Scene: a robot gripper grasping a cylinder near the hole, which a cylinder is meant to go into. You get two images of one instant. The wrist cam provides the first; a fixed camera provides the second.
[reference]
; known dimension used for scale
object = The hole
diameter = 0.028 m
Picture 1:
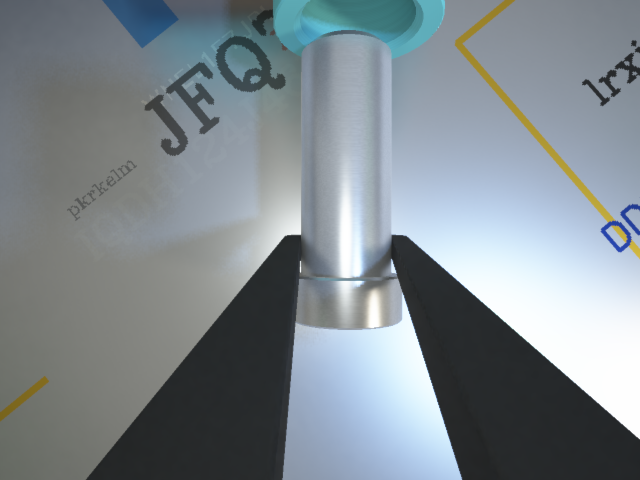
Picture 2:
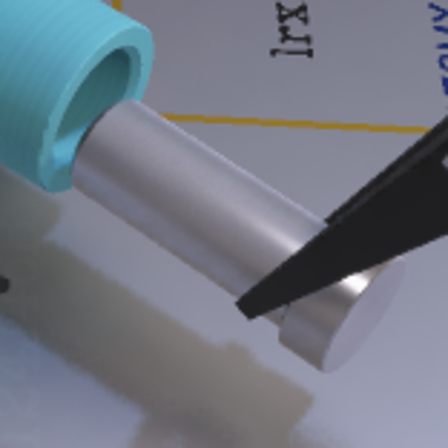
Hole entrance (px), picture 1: (357, 27)
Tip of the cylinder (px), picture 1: (346, 49)
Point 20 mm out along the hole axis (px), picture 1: (360, 107)
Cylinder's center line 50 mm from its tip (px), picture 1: (345, 244)
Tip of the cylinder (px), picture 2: (98, 139)
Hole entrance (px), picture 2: (97, 110)
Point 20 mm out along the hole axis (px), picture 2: (173, 155)
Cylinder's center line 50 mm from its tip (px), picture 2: (288, 266)
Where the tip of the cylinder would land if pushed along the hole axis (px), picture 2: (88, 133)
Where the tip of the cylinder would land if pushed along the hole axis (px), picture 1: (345, 38)
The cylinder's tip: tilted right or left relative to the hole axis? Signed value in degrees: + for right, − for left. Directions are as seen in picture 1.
2
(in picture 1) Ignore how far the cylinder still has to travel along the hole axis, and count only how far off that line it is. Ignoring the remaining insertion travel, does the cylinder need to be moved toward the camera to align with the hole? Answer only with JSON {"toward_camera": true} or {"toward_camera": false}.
{"toward_camera": true}
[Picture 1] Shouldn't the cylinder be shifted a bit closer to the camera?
Yes
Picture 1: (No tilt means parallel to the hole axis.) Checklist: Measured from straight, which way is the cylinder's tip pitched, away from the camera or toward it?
The tip is pitched 2° toward the camera.
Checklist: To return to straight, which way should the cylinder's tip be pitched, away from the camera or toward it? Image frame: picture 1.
The tip should be pitched 2° away from the camera.
